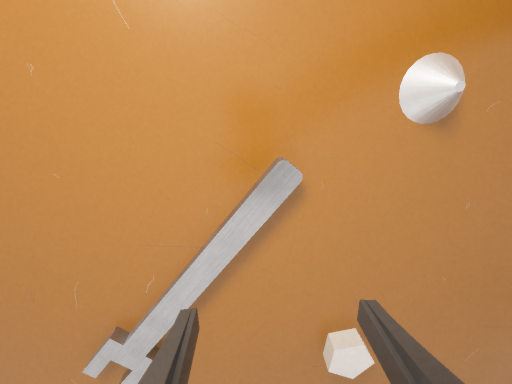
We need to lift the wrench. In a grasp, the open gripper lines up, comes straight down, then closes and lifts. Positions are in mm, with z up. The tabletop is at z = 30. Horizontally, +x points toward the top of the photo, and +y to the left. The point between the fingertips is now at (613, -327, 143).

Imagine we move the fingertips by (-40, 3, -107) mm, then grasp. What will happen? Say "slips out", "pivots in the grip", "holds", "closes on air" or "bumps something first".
bumps something first
